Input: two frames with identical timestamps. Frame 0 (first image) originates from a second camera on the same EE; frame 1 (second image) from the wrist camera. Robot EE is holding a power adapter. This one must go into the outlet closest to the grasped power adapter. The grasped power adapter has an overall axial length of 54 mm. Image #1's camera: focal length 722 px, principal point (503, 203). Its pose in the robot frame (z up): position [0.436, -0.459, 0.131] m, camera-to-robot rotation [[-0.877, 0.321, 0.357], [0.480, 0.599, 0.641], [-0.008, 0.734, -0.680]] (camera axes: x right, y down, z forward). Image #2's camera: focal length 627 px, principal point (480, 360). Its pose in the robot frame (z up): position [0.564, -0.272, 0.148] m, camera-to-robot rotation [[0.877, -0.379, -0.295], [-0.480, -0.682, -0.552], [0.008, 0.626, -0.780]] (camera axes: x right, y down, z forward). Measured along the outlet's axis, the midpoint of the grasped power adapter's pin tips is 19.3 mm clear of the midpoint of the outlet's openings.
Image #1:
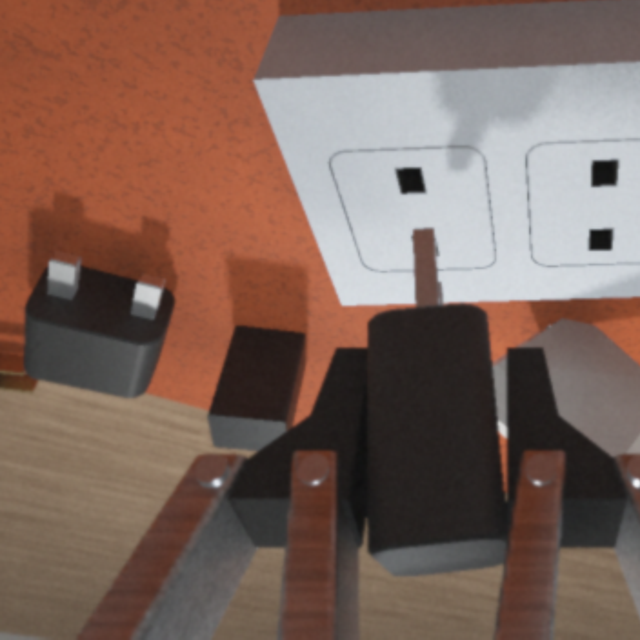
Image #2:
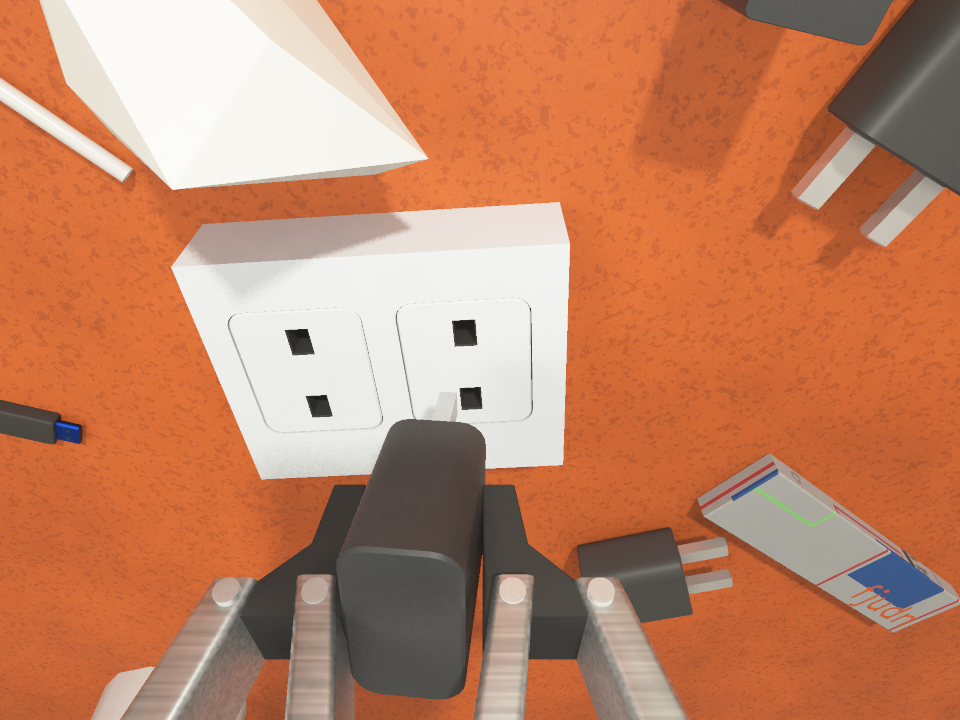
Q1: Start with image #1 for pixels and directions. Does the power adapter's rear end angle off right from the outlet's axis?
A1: yes
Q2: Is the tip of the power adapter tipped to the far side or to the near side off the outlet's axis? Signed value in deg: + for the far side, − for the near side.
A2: -9
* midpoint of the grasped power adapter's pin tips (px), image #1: (429, 262)
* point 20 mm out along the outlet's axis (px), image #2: (467, 421)
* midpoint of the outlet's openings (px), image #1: (418, 214)
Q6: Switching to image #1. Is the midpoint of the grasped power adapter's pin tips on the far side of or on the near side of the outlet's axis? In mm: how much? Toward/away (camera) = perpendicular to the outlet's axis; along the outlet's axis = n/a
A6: 7.8 mm to the near side
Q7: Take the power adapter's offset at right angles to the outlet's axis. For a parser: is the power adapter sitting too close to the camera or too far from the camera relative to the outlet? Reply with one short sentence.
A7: It is too close to the camera.
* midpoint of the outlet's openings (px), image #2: (468, 367)
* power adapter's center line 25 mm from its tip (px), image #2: (432, 511)
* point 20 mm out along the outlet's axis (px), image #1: (410, 286)
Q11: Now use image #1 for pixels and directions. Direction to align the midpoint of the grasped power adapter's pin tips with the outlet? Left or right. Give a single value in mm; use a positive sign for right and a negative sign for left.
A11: -3.3
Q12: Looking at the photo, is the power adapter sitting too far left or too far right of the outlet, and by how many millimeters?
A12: Too far right, 3.3 mm
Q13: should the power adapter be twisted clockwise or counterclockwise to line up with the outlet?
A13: counterclockwise
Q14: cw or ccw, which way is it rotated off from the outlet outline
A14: cw
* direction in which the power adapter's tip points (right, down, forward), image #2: [0.10, -0.48, 0.87]
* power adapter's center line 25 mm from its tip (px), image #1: (435, 383)
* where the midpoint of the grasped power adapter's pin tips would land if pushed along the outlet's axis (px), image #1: (435, 193)
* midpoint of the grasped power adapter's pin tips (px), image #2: (449, 440)
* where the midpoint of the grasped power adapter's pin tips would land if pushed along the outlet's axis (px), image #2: (451, 388)
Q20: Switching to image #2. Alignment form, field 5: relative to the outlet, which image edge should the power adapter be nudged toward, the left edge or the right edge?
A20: Right edge
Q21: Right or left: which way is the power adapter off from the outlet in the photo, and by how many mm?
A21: Left, 4.1 mm
